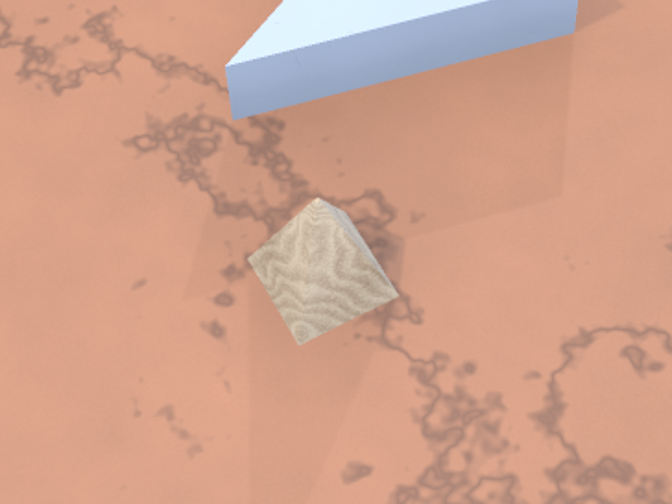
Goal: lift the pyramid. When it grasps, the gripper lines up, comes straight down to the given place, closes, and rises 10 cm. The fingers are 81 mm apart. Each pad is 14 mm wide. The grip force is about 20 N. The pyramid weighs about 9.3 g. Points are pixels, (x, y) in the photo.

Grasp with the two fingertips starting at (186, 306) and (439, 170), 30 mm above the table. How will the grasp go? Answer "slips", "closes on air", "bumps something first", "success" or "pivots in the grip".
success
